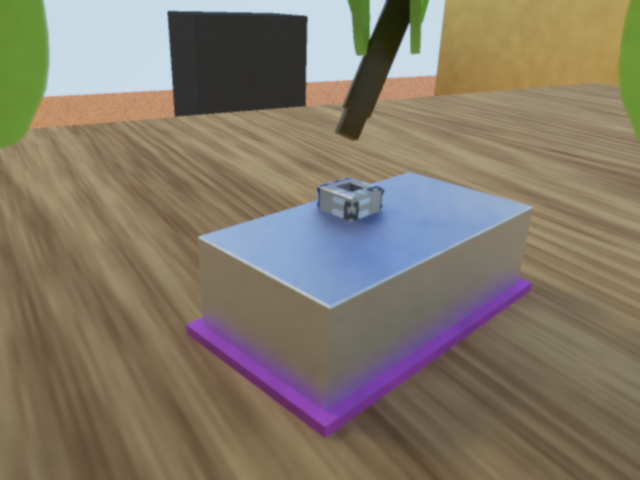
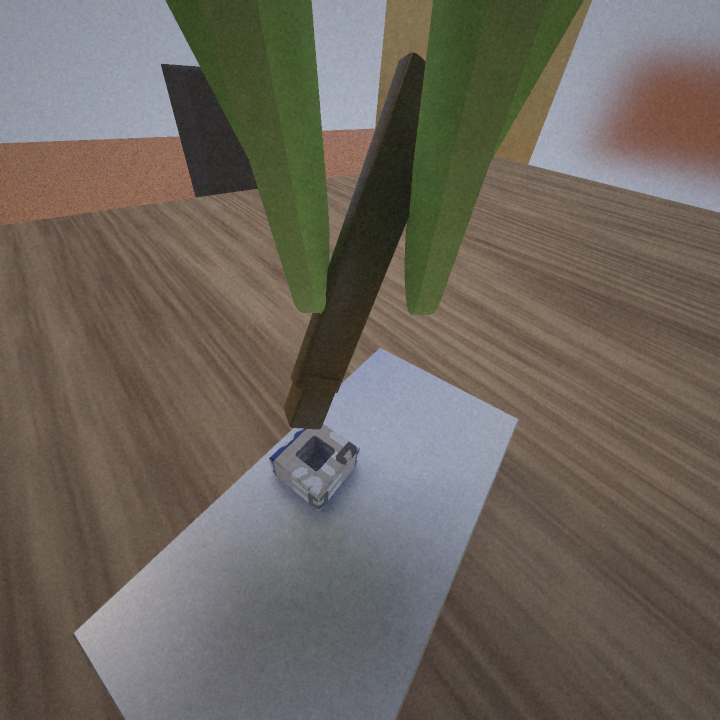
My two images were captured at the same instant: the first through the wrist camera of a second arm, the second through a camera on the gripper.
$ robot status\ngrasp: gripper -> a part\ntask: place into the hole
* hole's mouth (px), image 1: (350, 186)
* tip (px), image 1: (346, 136)
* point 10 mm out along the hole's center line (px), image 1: (352, 155)
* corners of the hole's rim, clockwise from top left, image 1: (335, 186), (350, 182), (366, 187), (351, 191)
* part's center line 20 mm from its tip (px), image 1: (372, 72)
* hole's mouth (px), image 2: (315, 452)
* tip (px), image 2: (301, 419)
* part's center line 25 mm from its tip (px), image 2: (348, 295)
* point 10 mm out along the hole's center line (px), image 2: (314, 427)
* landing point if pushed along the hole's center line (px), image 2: (305, 461)
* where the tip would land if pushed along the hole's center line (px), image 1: (343, 188)
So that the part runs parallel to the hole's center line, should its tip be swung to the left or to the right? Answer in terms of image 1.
right
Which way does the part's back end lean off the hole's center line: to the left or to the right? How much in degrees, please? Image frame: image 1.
19° right
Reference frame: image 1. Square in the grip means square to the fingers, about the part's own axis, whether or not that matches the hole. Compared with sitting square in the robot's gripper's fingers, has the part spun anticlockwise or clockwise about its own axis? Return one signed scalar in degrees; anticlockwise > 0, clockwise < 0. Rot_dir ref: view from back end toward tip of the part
26
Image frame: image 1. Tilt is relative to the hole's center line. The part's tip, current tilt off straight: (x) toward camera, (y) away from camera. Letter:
x
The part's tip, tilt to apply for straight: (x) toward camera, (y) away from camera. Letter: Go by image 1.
y
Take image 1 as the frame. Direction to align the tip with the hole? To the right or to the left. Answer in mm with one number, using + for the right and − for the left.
2
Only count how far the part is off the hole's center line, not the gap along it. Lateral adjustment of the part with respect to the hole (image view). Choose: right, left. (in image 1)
Right
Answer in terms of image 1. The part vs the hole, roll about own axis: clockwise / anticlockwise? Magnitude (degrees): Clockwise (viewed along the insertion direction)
35° clockwise
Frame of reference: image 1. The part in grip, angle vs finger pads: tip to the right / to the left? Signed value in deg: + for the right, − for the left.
-21
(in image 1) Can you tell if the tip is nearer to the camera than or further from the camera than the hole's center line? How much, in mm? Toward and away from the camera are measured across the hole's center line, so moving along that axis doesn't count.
2 mm nearer
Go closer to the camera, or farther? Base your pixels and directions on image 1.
Farther.
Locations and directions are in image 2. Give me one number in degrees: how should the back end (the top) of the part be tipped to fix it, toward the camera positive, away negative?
+20°
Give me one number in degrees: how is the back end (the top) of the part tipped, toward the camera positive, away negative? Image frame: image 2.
-20°
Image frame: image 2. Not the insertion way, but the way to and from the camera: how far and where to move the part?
2 mm farther from the camera
